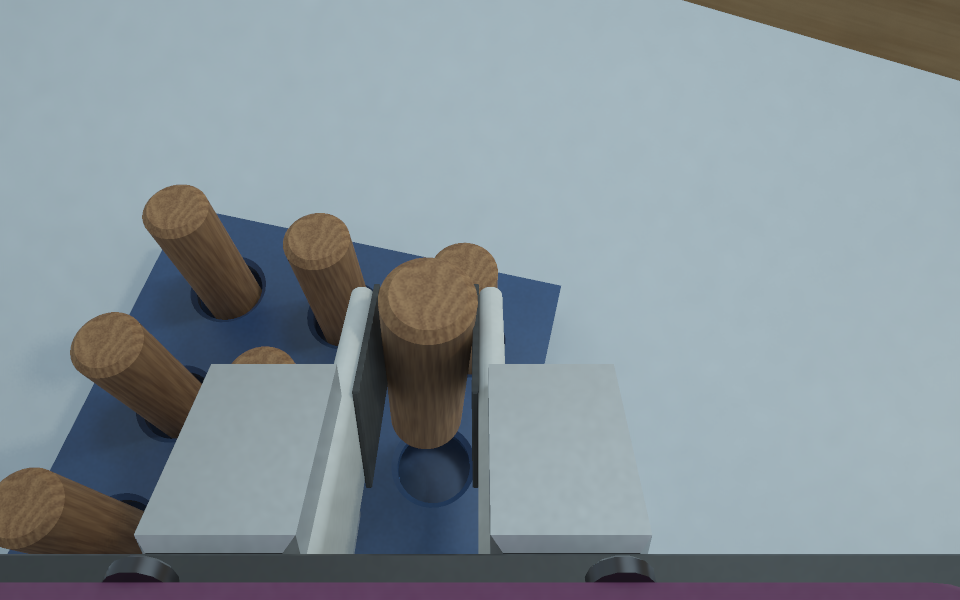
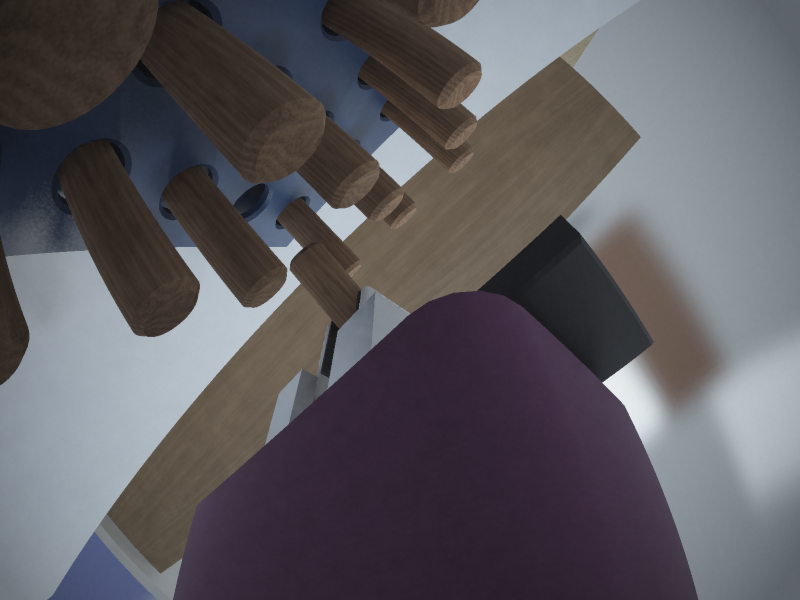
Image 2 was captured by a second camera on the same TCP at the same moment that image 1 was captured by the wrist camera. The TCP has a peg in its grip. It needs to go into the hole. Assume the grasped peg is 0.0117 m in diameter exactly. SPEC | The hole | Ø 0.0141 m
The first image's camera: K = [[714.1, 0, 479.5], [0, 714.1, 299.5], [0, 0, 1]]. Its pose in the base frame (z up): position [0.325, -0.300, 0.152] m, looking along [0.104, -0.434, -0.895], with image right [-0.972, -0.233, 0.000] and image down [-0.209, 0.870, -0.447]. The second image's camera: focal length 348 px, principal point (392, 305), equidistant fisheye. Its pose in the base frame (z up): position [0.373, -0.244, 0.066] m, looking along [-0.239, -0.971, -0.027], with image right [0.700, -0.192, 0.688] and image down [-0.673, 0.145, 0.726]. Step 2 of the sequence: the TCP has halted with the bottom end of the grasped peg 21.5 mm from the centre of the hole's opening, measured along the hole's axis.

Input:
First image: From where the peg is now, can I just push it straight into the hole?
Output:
No. Swing the peg's back end 4.1 degrees left and 2.2 degrees down in the image, pivoting on its tip. Move the peg 0.0028 m down in the image. Then slide it straight in.
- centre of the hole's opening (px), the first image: (433, 464)
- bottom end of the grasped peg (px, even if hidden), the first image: (426, 417)
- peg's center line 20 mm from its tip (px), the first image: (427, 370)
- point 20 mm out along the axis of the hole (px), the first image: (426, 436)
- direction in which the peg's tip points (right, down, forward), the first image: [-0.07, 0.48, 0.87]
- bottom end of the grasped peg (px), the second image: (303, 253)
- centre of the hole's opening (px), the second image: (251, 204)
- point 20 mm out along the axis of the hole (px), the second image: (293, 251)
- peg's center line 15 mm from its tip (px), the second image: (337, 293)
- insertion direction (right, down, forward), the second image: [-0.69, -0.73, 0.03]
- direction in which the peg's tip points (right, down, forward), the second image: [-0.65, -0.76, -0.04]
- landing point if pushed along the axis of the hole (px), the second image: (258, 203)
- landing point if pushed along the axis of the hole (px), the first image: (433, 450)
